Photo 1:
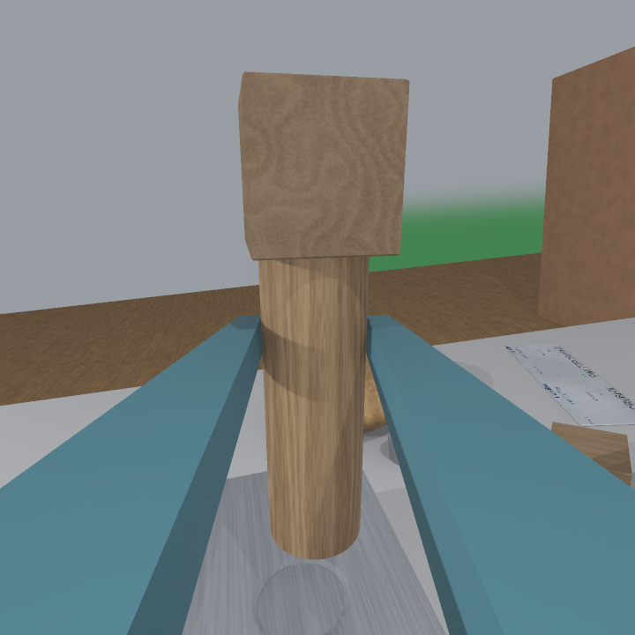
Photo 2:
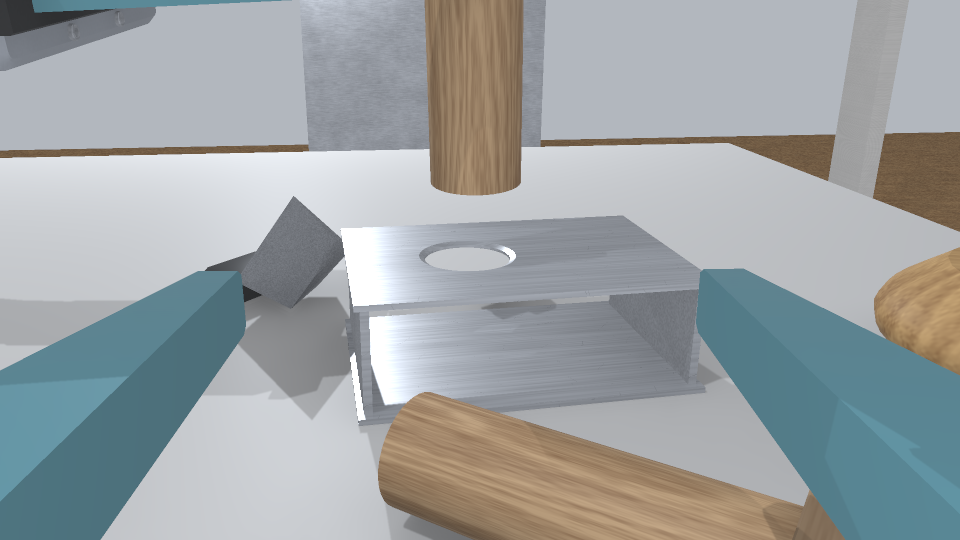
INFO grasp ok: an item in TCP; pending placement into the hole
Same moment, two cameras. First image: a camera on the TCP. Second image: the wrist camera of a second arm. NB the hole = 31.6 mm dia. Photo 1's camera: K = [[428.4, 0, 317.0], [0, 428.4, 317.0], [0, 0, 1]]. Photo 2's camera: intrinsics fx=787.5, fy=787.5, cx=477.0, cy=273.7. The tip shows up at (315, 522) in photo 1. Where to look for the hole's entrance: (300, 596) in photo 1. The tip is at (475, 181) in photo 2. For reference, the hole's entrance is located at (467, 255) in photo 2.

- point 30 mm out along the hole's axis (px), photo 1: (292, 528)
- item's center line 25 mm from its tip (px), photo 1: (314, 460)
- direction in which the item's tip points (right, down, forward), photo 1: [0.00, 0.95, 0.30]
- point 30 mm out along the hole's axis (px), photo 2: (467, 174)
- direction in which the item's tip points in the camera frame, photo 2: [0.01, 0.91, 0.41]
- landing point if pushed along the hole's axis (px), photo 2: (475, 261)
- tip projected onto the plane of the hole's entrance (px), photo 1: (321, 588)
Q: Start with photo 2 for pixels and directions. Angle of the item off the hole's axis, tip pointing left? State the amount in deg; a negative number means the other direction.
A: -1.1
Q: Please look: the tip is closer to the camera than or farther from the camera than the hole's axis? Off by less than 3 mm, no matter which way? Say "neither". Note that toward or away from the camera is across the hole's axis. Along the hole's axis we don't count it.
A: closer
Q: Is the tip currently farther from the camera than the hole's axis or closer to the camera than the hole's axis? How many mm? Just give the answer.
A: 7.6 mm closer
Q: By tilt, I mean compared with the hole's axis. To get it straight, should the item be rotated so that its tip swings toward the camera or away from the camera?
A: Toward the camera
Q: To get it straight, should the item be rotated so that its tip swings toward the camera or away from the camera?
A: Toward the camera
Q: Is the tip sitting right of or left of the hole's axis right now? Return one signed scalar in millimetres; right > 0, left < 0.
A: 2.8
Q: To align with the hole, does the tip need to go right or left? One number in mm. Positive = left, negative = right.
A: 2.8
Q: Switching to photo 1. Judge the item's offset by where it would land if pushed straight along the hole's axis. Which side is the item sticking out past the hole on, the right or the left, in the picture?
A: right
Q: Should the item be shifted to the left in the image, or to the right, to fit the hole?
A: It should be shifted to the left.
